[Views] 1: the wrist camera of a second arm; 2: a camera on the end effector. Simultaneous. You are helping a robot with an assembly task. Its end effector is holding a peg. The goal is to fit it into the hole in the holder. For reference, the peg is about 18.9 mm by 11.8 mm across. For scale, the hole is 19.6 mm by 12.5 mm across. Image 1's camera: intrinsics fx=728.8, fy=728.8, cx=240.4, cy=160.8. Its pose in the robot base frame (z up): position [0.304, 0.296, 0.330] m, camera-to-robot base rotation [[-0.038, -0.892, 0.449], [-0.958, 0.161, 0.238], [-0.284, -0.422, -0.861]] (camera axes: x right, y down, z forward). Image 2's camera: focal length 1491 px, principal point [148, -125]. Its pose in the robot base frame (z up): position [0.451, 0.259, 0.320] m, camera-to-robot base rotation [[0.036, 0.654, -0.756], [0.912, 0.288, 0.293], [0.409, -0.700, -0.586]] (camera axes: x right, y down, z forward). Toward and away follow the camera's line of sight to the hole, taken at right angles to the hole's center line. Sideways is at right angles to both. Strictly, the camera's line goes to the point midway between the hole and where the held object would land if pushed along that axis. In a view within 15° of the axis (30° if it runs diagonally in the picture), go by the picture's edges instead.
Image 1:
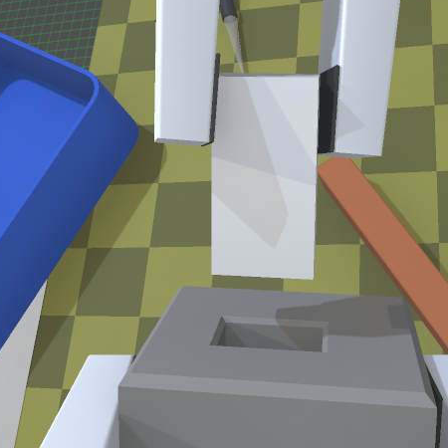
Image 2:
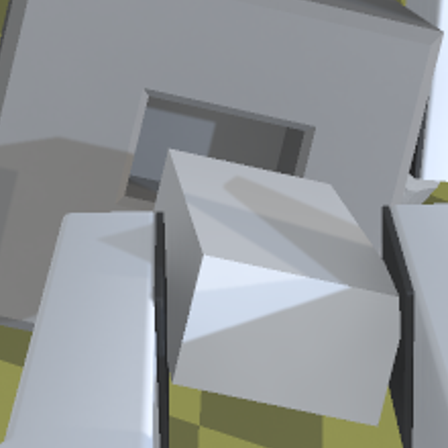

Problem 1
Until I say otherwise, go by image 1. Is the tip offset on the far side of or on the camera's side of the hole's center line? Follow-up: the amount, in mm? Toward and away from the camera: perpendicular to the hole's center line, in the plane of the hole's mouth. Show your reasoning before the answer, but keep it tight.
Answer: Image 1: tip at [265, 267], hole at [271, 332]
Image 2: tip at [237, 216], hole at [215, 165]
Let g be the gap along the axis, d the offset away from image 1's camera, and s the offset to the right in image 1
s ≈ -1.4 mm
In image 1 it looks 12.3 mm out along the axis: 0.92 g + 0.39 d = 12.3
In image 2 it looks 6.1 mm out along the axis: 0.28 g + 0.81 d - 0.51 s = 6.1
Solving: g = 12.4 mm, d = 2.4 mm
=> far side, 2.4 mm
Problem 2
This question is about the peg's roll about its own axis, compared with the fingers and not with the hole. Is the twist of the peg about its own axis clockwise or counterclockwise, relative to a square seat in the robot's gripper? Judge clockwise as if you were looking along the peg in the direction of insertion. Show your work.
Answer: Across its tip, its midline runs from [216, 264] to [314, 269]
Square in the fingers, that would run from [216, 268] to [312, 265]
So it's rolled about 15° clockwise
=> clockwise
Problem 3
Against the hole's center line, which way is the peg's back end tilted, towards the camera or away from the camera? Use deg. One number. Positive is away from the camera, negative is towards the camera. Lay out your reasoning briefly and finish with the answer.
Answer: Tip at [265, 267]
30 mm back along its center line: [267, 111]
If it were straight, that would be at [267, 111]
The difference has a component of 0.0 px towards the camera
At about 0.57 px/mm, that's 0.0 / 0.57 = 0.0 mm
Its back end leans asin(0.0 / 30) = 0° that way
=> 0
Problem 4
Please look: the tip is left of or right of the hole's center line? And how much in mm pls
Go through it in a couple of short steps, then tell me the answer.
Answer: Tip at [265, 267], hole at [271, 332]
Gap along the axis ≈ 12.4 mm
Pushed straight in, it lands at [264, 327]
Its miss has a component of 7.1 px left
Scale that way ≈ 5.16 px/mm
Offset = 7.1 / 5.16 = 1.4 mm
=> left, 1.4 mm
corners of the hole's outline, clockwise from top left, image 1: [225, 317], [323, 323], [321, 349], [215, 343]
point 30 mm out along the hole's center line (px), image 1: [273, 180]
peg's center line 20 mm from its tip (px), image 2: [263, 276]
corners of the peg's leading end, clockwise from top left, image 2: [168, 148], [330, 184], [305, 284], [144, 249]
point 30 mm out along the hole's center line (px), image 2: [250, 244]
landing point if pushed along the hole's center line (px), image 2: [224, 186]
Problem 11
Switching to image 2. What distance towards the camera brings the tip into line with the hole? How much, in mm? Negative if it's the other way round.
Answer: 2.7
